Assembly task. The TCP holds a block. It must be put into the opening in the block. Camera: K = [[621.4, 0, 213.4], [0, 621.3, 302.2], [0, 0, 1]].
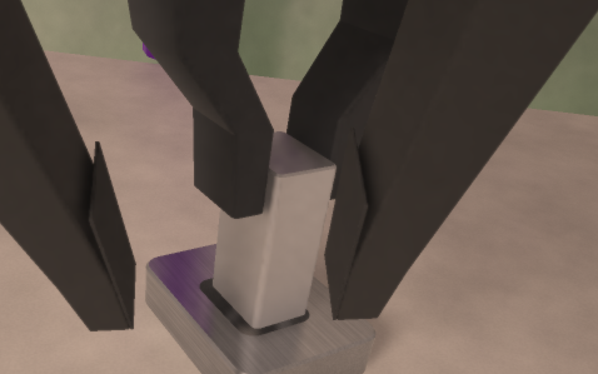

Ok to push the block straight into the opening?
Yes. It's lined up and straight, so slide it straight in.
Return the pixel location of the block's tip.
(257, 299)
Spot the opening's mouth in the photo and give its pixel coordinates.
(253, 299)
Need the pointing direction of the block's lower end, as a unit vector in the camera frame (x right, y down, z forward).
[-0.08, 0.81, 0.59]
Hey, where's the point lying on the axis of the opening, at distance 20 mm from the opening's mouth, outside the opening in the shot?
(261, 244)
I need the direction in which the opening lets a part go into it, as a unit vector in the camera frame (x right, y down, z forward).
[-0.08, 0.81, 0.58]
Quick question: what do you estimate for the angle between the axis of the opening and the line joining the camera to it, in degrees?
55.3°
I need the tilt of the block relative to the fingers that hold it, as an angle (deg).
0.5°
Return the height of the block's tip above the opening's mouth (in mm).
1 mm
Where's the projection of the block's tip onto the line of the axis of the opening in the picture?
(253, 296)
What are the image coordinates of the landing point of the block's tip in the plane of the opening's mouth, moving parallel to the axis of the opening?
(257, 303)
